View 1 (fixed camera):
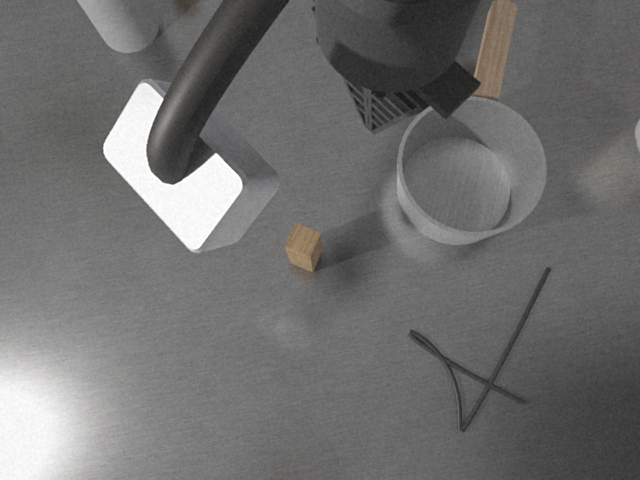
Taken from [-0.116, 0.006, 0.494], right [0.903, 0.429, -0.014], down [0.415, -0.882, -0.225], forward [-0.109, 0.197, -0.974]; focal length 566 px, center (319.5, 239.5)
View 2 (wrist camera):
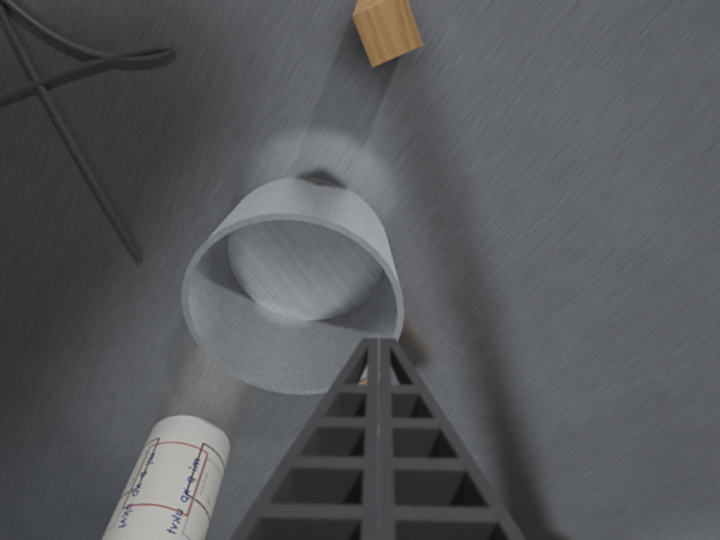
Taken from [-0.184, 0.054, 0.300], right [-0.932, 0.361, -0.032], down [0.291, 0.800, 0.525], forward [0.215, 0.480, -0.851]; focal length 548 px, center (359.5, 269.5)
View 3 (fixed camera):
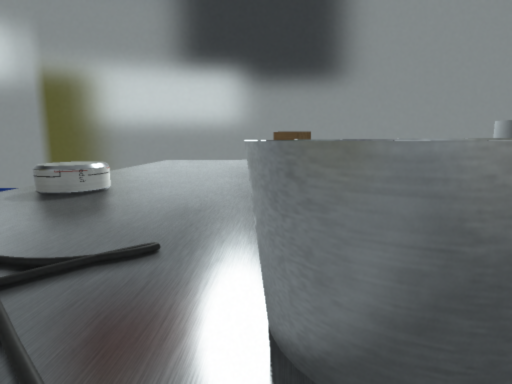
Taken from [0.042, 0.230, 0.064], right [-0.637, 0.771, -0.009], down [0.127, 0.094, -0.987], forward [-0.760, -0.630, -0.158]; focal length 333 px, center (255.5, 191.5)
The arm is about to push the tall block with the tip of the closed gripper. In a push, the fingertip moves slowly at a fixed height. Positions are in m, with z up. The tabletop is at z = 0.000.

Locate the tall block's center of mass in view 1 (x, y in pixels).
[304, 249]

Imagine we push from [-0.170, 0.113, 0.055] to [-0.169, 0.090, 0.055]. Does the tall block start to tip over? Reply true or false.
true
